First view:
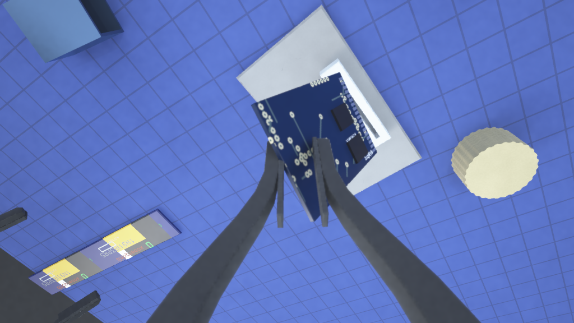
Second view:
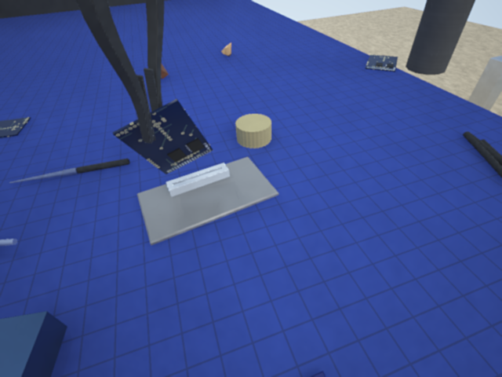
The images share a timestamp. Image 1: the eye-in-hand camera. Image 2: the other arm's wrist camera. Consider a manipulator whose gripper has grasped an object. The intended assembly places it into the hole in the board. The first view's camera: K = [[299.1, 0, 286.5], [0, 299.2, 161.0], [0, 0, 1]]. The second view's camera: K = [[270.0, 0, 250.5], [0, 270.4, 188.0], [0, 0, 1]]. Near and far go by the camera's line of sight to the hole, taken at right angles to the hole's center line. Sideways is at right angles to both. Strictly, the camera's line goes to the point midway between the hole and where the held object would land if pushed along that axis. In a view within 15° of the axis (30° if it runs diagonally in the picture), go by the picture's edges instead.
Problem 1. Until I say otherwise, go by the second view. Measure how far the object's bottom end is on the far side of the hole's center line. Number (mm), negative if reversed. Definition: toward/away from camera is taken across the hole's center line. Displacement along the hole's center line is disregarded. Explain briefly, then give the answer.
The second view: tip at (189, 161), hole at (197, 175)
The first view: tip at (357, 113), hole at (357, 108)
Let g be the gap along the axis, d the offset away from the second view's camera, and s the offset to the right in the second view
s ≈ -3.7 mm
In the second view it looks 11.2 mm out along the axis: 0.78 g + 0.63 d + 0.01 s = 11.2
In the first view it looks -0.7 mm across the axis (right is positive): 1.0 d + 0.06 s = -0.7
Solving: g = 14.8 mm, d = -0.5 mm
Final answer: -0.5

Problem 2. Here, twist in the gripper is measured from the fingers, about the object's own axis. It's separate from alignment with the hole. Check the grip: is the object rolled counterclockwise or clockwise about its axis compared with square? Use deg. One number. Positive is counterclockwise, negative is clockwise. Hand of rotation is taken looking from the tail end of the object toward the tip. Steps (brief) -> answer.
Across its tip, its midline runs from (166, 173) to (212, 149)
Square in the fingers, that would run from (165, 161) to (214, 161)
So it's rolled about 30° counterclockwise
Final answer: 30

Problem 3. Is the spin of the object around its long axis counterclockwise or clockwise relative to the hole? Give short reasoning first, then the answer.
Across its tip, its midline runs from (166, 173) to (212, 149)
Matched to the hole, that would run from (166, 175) to (211, 147)
So it's rolled about 5° clockwise
Final answer: Clockwise

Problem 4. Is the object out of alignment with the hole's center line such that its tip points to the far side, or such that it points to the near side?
Far side
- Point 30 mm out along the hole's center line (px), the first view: (367, 134)
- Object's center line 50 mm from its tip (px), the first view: (299, 153)
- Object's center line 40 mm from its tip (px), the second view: (162, 134)
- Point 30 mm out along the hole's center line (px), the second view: (190, 142)
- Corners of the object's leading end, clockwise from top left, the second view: (165, 172), (212, 148), (213, 150), (166, 174)
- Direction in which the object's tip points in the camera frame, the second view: [0.19, 0.31, 0.93]
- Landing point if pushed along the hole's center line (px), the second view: (193, 177)
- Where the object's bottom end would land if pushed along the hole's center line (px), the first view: (353, 102)
